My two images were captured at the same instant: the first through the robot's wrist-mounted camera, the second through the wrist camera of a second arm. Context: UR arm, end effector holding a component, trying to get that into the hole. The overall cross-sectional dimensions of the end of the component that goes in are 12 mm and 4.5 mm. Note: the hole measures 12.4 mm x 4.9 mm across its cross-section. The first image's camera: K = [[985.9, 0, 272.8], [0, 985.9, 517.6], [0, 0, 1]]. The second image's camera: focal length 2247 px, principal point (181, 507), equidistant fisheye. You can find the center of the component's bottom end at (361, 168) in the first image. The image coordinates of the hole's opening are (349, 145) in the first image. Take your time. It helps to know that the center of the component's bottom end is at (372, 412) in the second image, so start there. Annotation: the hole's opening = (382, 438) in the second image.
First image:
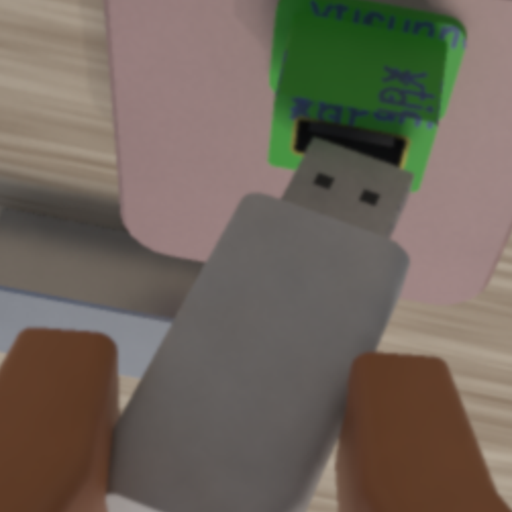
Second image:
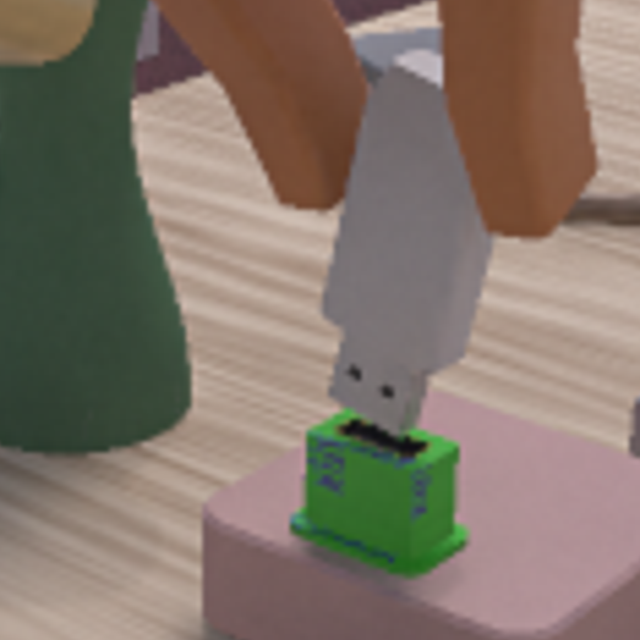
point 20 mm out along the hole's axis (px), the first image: (325, 285)
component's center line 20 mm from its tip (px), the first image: (296, 300)
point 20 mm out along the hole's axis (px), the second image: (387, 296)
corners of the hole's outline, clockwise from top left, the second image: (333, 431), (355, 418), (431, 445), (410, 458)
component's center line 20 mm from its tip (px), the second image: (404, 282)
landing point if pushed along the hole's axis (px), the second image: (371, 434)
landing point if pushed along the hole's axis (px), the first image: (364, 147)
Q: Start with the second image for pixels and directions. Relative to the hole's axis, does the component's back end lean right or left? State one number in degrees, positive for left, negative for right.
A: -10
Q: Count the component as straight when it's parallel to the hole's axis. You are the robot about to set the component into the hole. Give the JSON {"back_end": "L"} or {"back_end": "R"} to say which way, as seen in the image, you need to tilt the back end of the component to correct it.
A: {"back_end": "L"}
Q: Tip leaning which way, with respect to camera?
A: Away from the camera.
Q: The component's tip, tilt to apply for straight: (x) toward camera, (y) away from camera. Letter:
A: x
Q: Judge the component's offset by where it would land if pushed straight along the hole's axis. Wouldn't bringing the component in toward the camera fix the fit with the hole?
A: Yes
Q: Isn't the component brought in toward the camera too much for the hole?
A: No
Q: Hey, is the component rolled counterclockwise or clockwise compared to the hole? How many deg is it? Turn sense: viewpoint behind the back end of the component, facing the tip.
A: 1 degree counterclockwise
